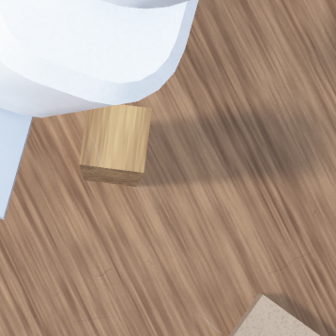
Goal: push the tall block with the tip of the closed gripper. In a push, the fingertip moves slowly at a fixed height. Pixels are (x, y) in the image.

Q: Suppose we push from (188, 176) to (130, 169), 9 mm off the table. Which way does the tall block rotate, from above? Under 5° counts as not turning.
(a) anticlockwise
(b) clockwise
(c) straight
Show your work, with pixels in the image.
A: In the image, it goes mostly left.
The center of mass is at (114, 147). Projected to the push's height, it's at (113, 155).
The push's line passes below the center of mass.
Pushing left, below the center of mass, turns it clockwise.
Answer: b
